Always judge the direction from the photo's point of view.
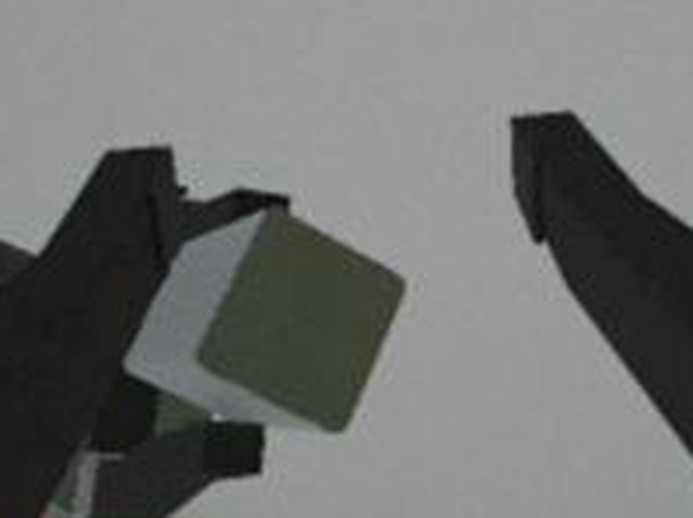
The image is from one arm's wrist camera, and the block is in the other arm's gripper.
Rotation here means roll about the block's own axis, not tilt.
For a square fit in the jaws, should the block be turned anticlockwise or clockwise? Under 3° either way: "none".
Anticlockwise

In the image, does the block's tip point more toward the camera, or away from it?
Toward

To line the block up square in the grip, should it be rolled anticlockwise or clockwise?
Anticlockwise
